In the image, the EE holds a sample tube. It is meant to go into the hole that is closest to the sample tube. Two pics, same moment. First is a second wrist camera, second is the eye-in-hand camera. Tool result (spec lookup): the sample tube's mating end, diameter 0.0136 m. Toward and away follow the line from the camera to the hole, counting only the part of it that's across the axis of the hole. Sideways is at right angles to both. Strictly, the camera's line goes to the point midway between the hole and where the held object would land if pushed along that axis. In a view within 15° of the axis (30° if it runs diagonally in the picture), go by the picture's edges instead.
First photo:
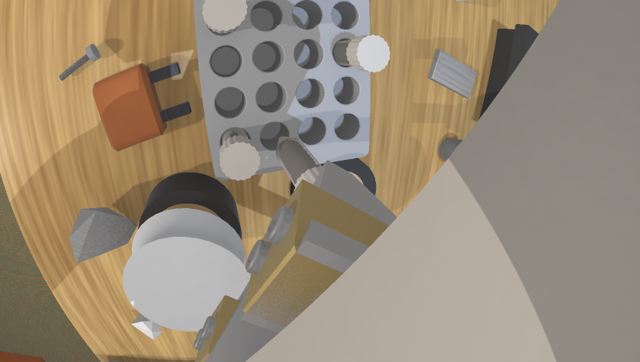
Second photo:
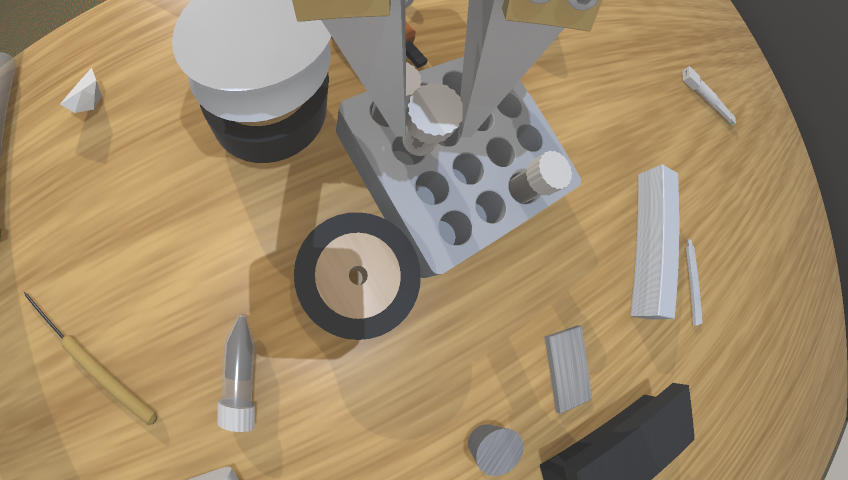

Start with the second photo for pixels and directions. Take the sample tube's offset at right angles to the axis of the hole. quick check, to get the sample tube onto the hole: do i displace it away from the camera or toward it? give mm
away from the camera, 1.0 mm
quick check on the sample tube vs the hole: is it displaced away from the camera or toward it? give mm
toward the camera, 1.0 mm
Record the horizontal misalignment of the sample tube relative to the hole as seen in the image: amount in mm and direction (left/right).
1.9 mm right
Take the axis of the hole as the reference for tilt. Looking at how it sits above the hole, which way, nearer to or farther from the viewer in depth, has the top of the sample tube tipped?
Toward the viewer
